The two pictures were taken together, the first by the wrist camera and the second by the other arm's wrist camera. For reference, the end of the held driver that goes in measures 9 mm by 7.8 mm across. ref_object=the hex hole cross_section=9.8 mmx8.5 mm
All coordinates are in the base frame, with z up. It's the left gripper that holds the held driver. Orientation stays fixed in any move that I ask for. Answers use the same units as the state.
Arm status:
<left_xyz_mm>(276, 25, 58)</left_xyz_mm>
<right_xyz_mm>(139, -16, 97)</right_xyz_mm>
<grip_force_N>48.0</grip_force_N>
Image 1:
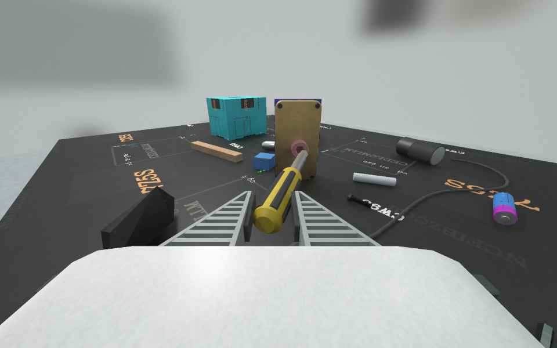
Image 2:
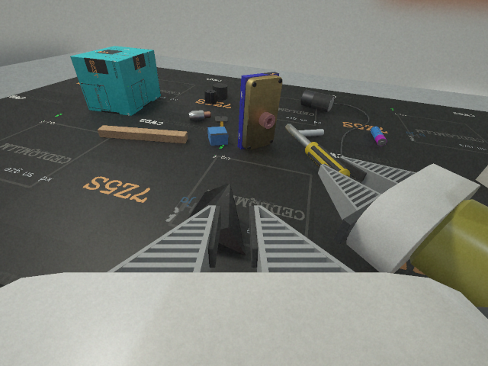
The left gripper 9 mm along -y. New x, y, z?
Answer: (276, 16, 58)
